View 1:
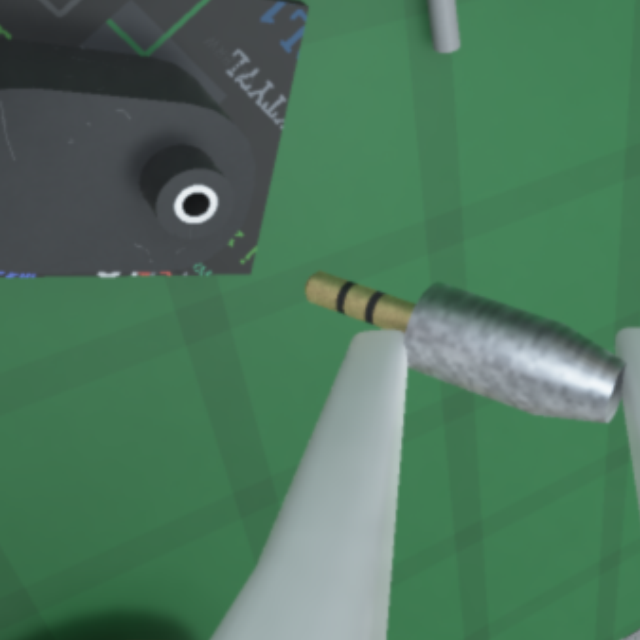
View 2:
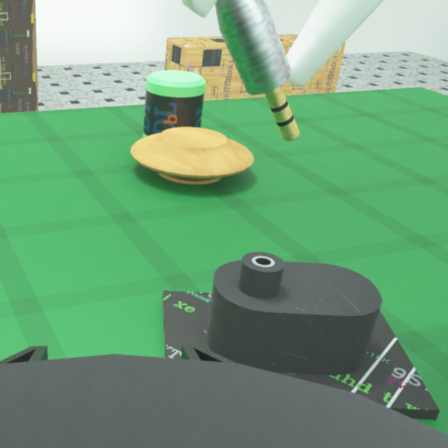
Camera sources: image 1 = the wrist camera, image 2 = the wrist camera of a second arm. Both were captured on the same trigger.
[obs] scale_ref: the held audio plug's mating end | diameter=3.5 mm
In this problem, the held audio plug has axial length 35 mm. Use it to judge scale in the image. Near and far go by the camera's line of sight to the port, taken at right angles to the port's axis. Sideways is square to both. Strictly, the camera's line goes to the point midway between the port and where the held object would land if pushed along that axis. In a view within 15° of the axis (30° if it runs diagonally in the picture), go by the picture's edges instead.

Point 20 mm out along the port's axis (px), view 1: [249, 280]
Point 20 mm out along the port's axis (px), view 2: [276, 185]
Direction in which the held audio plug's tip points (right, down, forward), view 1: [-0.90, -0.30, 0.31]
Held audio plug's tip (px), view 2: [292, 137]
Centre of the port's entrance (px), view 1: [196, 204]
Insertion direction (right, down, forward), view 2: [-0.04, 0.86, 0.50]
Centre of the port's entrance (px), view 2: [263, 261]
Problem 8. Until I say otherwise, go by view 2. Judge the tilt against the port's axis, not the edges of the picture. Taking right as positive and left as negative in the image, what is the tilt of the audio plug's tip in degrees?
27.3°
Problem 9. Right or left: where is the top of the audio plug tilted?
left
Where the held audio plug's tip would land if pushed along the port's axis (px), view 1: [208, 152]
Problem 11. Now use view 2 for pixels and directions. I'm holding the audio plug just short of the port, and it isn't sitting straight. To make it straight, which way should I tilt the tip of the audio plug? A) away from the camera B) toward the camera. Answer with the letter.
B
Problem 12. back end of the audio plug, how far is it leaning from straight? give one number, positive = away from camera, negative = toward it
-17.7°
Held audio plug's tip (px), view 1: [311, 285]
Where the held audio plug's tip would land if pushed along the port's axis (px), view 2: [266, 276]
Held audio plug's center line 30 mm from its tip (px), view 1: [570, 376]
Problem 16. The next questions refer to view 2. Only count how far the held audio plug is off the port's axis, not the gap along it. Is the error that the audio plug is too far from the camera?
No
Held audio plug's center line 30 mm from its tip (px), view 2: [238, 5]
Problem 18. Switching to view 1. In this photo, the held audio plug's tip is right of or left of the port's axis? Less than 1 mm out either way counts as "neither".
Right
